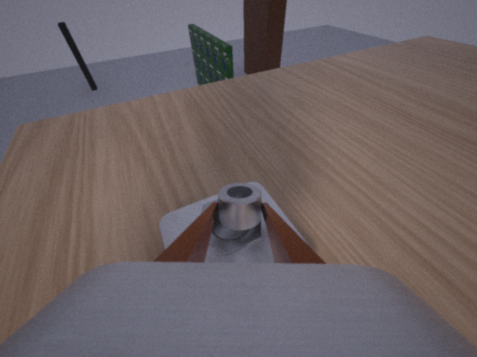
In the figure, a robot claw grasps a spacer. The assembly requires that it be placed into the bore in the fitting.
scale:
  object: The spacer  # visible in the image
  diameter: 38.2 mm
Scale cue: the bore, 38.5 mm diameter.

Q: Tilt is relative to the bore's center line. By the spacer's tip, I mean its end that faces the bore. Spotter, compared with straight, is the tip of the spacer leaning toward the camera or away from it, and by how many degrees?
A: Toward the camera, 21°

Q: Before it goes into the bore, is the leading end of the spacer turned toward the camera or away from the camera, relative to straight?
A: toward

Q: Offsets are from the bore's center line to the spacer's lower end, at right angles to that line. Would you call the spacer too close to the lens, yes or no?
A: Yes

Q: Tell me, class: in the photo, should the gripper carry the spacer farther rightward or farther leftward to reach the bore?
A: It should carry it farther leftward.
